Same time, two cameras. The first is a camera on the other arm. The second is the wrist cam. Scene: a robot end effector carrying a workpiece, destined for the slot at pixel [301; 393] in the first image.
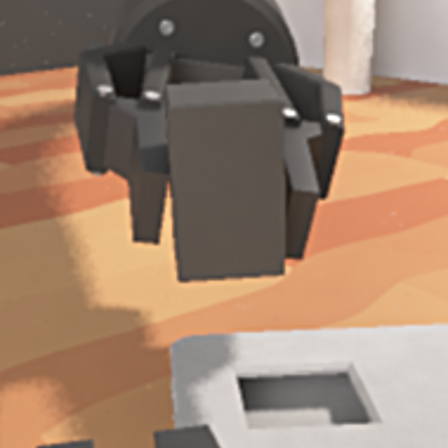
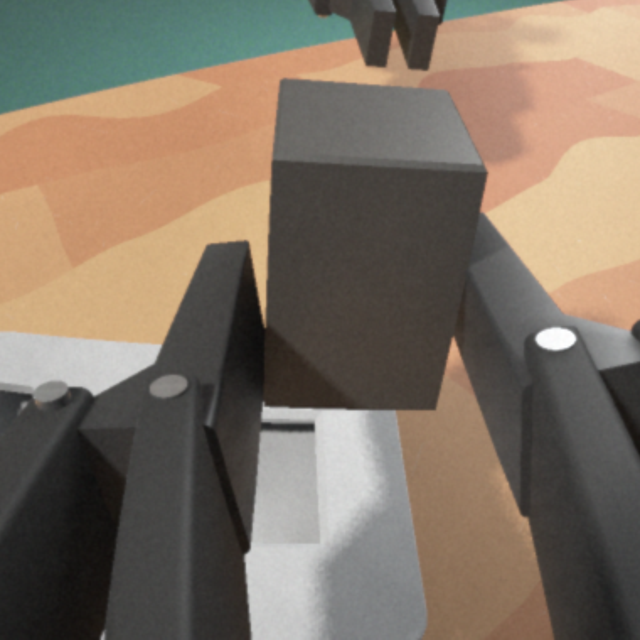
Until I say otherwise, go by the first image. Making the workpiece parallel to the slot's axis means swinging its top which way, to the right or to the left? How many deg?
1° right
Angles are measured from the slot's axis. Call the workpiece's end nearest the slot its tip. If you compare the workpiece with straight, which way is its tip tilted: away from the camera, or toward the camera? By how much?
Away from the camera, 2 degrees
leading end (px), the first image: (226,261)
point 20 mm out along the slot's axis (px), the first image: (302,334)
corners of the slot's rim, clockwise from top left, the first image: (235,369), (347,364), (375,420), (248,426)
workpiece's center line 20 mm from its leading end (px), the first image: (224,196)
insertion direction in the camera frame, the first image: [0.02, 0.92, 0.38]
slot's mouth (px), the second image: (237,472)
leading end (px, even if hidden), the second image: (345,355)
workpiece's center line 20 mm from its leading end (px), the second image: (354,271)
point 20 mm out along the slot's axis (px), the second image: (233,418)
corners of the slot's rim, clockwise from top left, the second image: (168,410), (315,415), (320,540), (149,533)
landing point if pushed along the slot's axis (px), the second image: (335,484)
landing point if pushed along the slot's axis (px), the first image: (227,391)
